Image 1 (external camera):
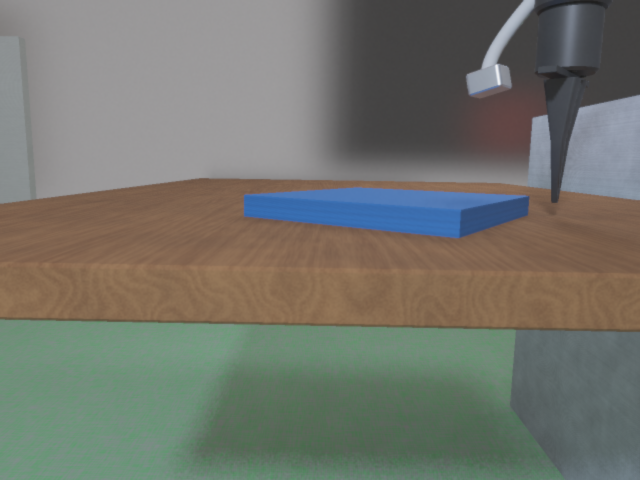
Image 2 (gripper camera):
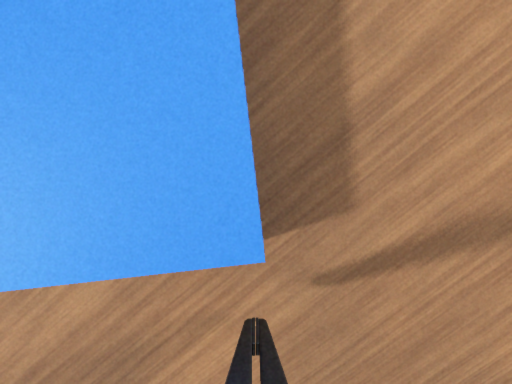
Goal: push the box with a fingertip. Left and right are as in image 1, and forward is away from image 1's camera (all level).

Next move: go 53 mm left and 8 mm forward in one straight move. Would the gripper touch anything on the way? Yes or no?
Yes
